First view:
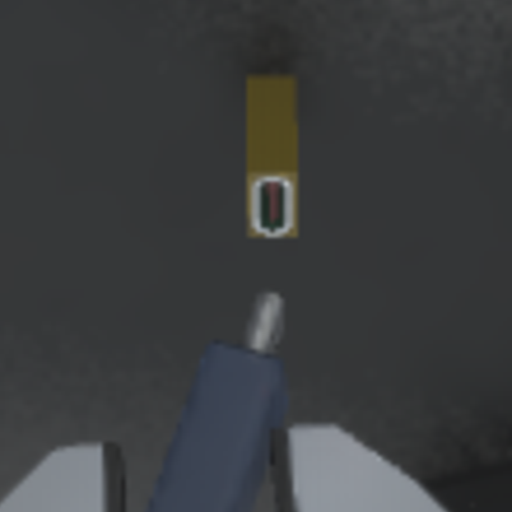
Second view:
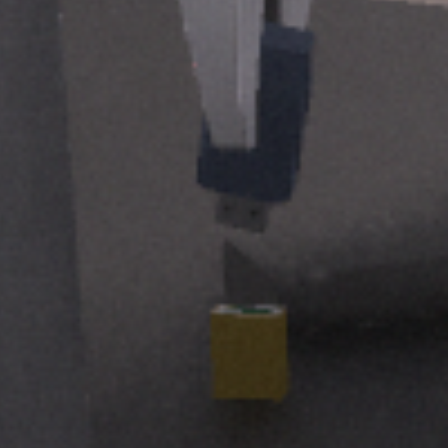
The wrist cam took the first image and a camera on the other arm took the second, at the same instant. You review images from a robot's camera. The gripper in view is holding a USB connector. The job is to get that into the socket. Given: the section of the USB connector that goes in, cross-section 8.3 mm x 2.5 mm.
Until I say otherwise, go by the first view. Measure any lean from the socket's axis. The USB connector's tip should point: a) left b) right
a
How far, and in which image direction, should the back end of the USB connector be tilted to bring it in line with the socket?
17° to the right
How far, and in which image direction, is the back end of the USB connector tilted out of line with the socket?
17° to the left
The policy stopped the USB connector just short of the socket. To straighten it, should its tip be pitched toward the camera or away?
Its tip should be pitched away from the camera.
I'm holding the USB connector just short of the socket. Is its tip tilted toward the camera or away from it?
Toward the camera.
